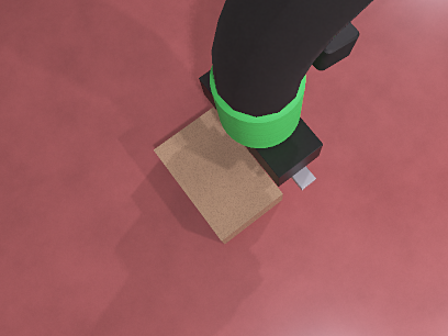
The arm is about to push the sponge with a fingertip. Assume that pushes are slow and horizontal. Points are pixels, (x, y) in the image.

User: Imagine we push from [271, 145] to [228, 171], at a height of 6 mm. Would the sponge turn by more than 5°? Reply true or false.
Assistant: false
